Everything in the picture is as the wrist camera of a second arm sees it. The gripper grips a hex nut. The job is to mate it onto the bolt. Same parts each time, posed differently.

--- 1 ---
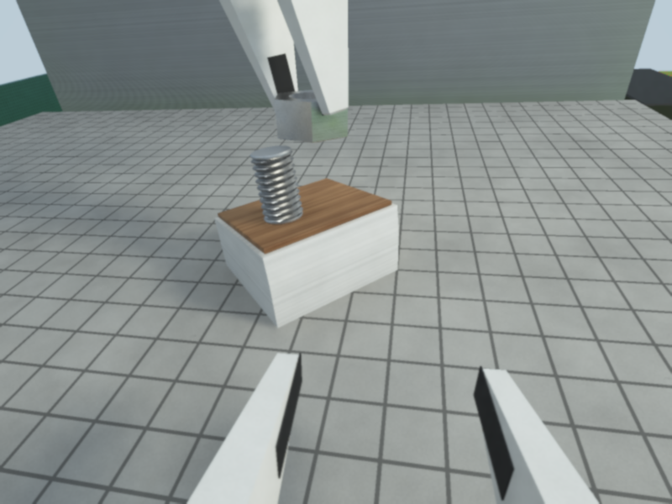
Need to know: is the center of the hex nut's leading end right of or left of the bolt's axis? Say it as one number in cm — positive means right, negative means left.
2.51
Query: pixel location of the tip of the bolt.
(270, 150)

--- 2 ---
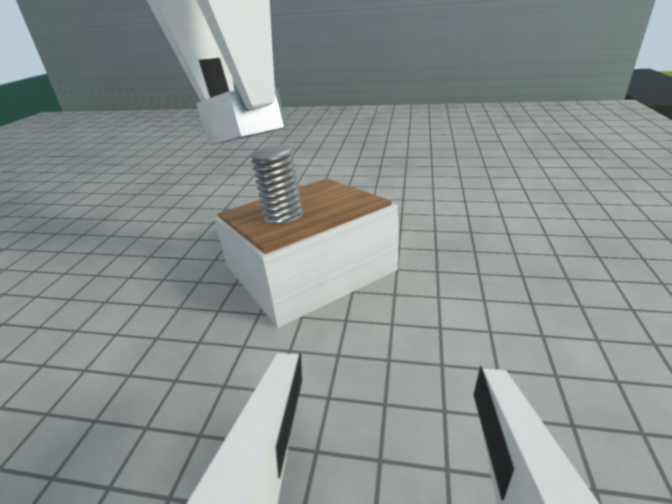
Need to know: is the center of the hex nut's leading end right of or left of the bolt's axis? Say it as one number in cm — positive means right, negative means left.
-0.90
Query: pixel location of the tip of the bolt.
(270, 150)

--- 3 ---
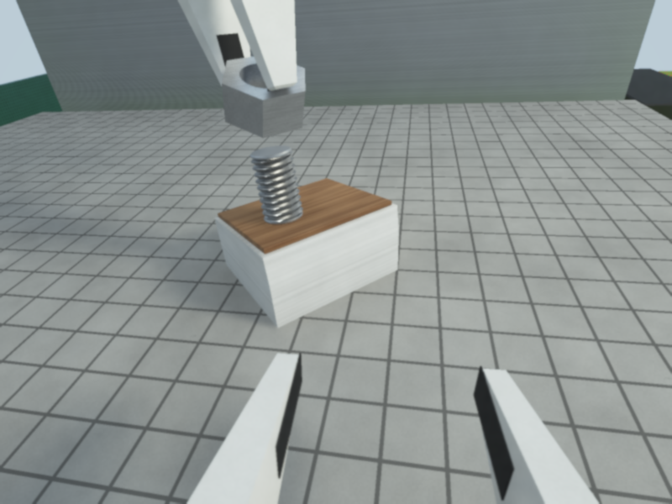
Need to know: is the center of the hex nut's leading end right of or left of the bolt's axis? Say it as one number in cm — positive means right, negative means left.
0.13
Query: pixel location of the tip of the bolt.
(270, 150)

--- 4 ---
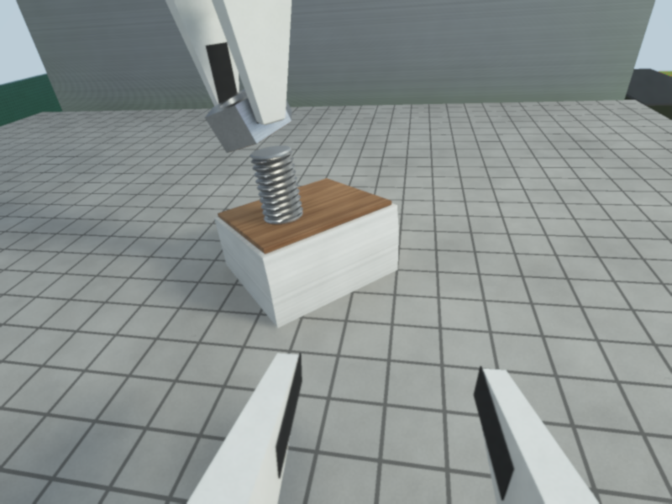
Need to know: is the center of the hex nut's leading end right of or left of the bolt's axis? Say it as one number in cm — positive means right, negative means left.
-0.33
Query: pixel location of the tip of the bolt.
(270, 150)

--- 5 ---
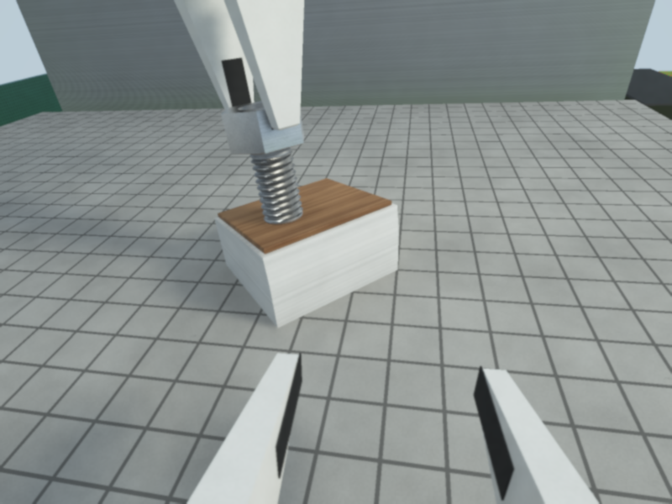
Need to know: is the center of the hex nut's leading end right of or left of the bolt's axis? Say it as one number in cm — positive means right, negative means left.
0.00
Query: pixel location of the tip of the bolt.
(270, 150)

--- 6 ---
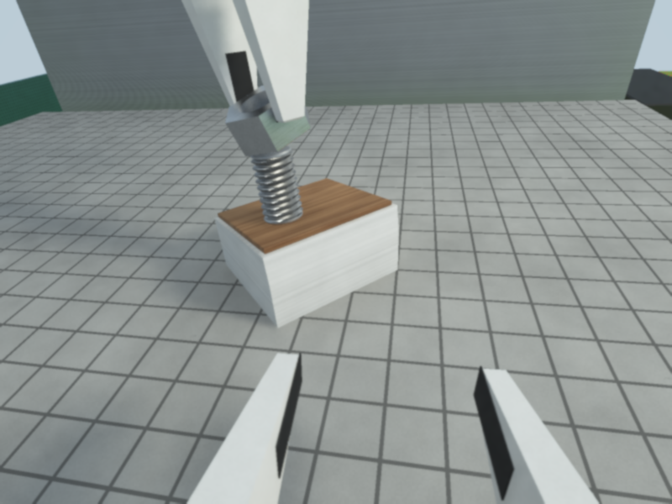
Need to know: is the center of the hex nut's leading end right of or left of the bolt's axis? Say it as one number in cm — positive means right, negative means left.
0.56
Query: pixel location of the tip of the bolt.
(270, 150)

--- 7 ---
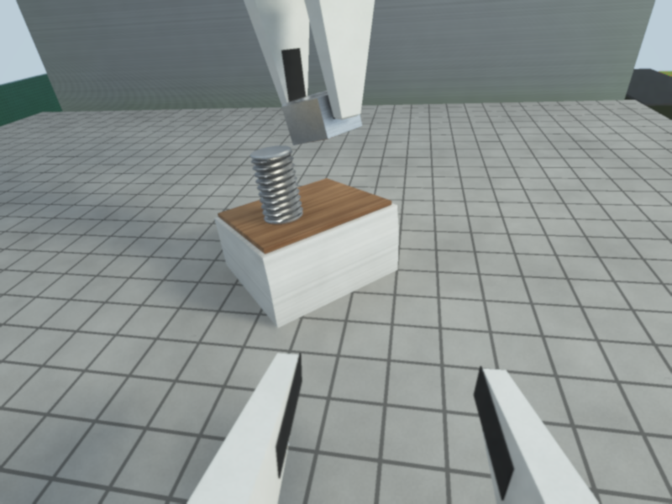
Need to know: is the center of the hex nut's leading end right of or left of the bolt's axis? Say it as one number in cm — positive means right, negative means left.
3.25
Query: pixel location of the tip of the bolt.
(270, 150)

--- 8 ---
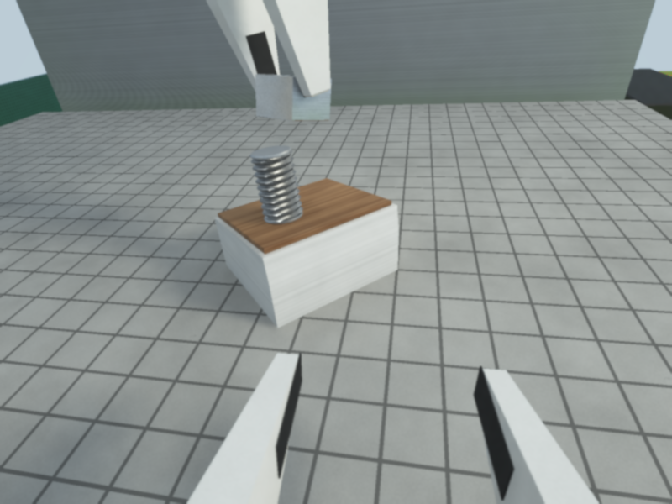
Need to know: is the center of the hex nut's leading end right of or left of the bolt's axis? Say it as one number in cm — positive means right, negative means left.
1.62
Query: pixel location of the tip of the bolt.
(270, 150)
